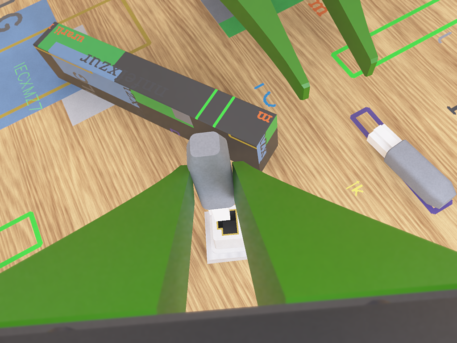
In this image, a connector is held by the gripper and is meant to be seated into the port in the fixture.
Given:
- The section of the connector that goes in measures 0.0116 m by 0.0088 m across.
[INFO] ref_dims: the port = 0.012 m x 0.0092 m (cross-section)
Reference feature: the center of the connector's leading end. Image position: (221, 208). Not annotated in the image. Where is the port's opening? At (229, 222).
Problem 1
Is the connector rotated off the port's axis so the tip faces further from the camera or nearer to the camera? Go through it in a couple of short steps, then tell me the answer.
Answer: Tip at (221, 208)
50 mm back along its center line: (206, 149)
If it were straight, that would be at (216, 154)
The difference has a component of 5.8 px further from the camera
At about 2.58 px/mm, that's 5.8 / 2.58 = 2.2 mm
Its back end leans asin(2.2 / 50) = 3° that way, so its tip points nearer to the camera
So: Nearer
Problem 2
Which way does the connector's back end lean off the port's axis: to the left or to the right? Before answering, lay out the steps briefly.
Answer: Tip at (221, 208)
50 mm back along its center line: (206, 149)
If it were straight, that would be at (216, 154)
The difference has a component of 9.4 px to the left
At about 2.96 px/mm, that's 9.4 / 2.96 = 3.2 mm
Its back end leans asin(3.2 / 50) = 4° that way, so its tip points to the right
So: Left
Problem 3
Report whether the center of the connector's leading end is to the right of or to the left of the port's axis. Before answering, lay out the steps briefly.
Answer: Tip at (221, 208), port at (229, 222)
Gap along the axis ≈ 22.9 mm
Pushed straight in, it lands at (223, 225)
Its miss has a component of 5.8 px to the left
Scale that way ≈ 2.01 px/mm
Offset = 5.8 / 2.01 = 2.9 mm
So: Left
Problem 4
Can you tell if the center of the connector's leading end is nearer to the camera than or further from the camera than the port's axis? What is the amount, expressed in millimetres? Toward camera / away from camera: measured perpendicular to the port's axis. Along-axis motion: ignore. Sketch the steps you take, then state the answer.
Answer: Tip at (221, 208), port at (229, 222)
Gap along the axis ≈ 22.9 mm
Pushed straight in, it lands at (223, 225)
Its miss has a component of 2.9 px nearer to the camera
Scale that way ≈ 1.91 px/mm
Offset = 2.9 / 1.91 = 1.5 mm
So: Nearer, 1.5 mm
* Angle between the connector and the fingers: 42 degrees
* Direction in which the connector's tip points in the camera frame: [0.09, 0.48, 0.87]
